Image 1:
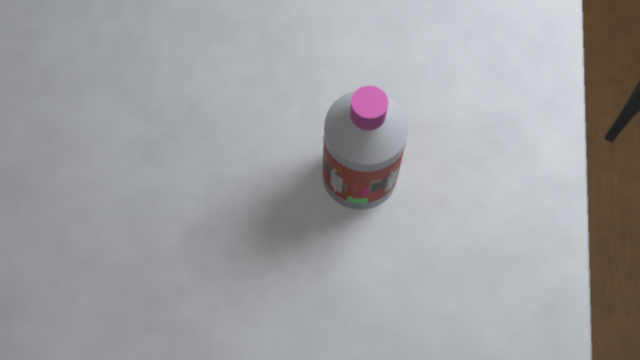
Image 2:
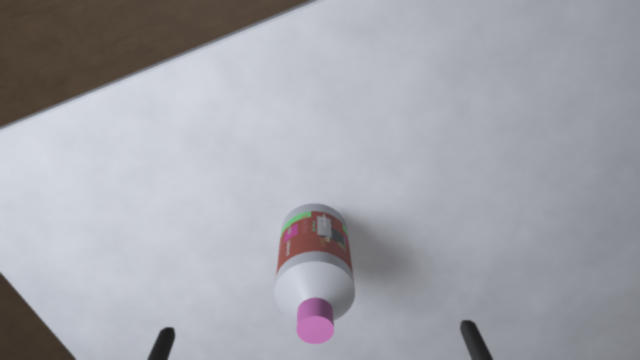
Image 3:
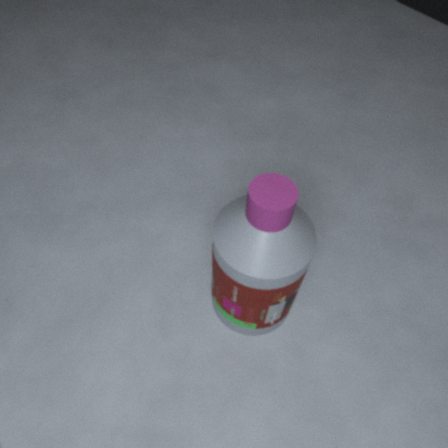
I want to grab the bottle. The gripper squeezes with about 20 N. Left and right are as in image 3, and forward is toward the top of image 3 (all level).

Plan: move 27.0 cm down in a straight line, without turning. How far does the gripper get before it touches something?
All the way
